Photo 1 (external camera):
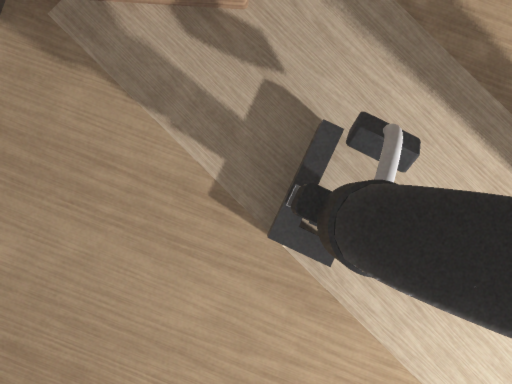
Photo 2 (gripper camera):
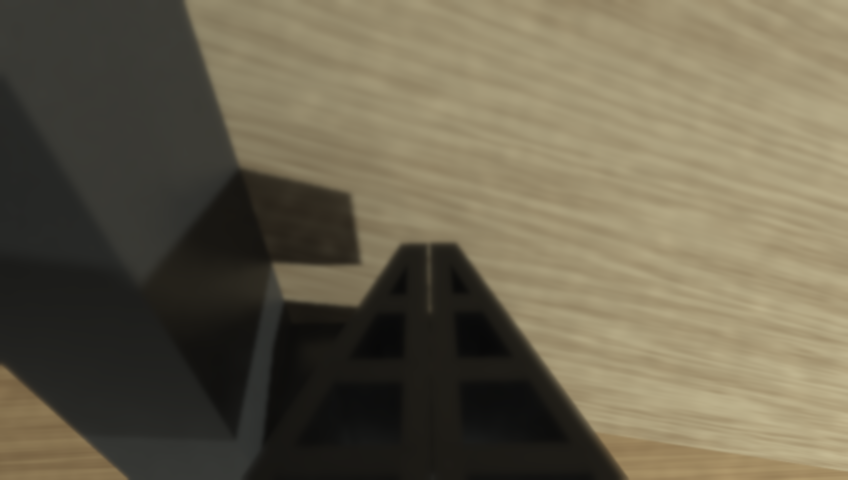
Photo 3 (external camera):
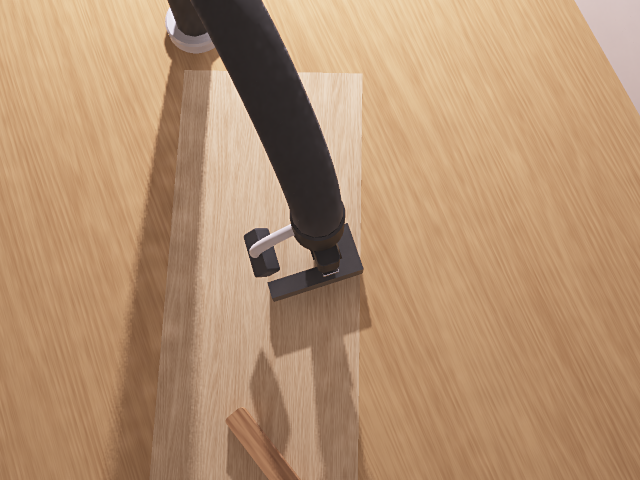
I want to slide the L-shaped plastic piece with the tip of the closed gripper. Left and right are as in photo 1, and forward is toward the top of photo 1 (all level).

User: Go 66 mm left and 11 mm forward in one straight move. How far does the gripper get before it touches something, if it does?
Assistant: About 18 mm
